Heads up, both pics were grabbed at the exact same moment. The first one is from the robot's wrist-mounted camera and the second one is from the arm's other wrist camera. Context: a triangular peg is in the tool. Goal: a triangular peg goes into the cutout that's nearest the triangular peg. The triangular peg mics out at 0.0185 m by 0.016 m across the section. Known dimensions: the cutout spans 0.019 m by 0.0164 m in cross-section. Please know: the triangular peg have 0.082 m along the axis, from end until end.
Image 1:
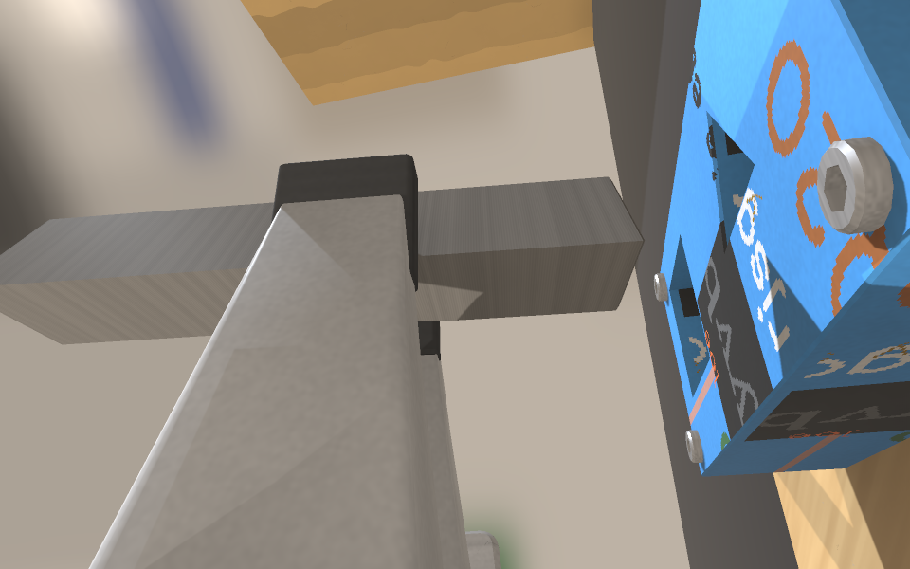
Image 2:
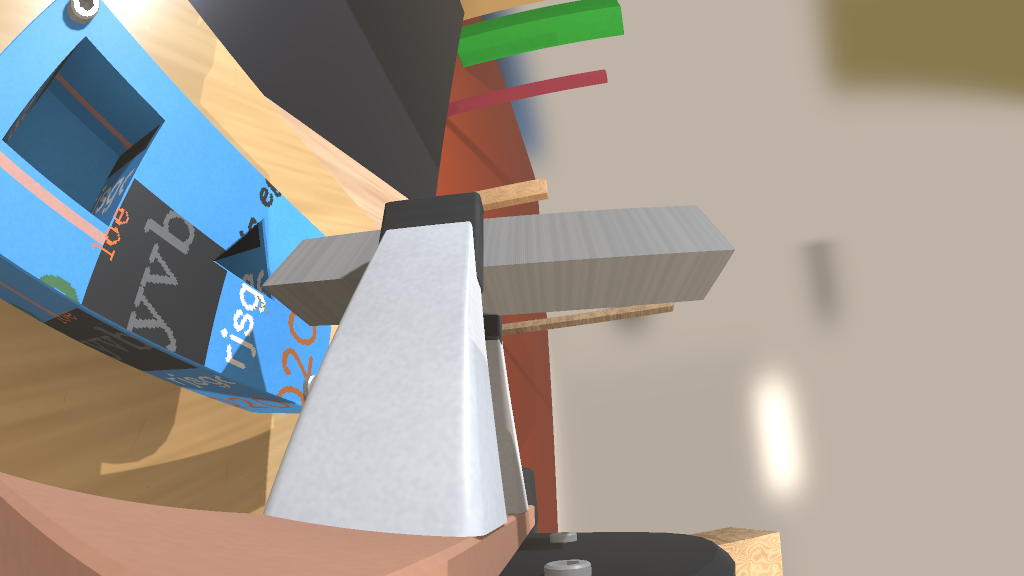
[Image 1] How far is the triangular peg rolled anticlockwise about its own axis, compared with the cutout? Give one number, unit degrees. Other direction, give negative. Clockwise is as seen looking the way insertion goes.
0
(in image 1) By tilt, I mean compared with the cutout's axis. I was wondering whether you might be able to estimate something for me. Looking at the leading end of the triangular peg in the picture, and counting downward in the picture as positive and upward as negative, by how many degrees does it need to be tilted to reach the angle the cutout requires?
-4°
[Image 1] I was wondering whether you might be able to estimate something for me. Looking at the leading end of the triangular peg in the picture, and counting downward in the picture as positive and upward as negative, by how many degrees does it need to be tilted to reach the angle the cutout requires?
-4°
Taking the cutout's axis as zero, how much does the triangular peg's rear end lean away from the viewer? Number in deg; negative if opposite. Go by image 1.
-8
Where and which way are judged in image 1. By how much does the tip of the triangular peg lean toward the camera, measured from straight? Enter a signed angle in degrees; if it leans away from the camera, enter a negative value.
-8°
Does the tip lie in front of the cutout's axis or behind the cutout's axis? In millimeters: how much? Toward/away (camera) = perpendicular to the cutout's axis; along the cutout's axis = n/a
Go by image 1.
5 mm in front
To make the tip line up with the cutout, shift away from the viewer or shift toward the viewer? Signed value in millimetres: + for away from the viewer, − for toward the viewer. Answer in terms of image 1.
5
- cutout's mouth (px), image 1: [726, 177]
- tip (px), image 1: [624, 242]
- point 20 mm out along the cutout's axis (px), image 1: [572, 201]
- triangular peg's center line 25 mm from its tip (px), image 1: [431, 256]
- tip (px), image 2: [291, 284]
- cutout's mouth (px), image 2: [251, 260]
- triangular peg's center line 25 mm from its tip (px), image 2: [404, 273]
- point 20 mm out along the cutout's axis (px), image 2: [316, 242]
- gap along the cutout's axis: 14 mm
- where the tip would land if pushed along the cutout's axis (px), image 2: [245, 294]
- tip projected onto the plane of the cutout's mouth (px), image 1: [743, 226]
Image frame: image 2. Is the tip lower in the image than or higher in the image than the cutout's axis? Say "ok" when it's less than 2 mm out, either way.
lower
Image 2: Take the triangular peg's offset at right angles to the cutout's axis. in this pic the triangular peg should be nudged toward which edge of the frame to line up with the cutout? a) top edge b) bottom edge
a
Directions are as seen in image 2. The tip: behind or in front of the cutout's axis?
in front
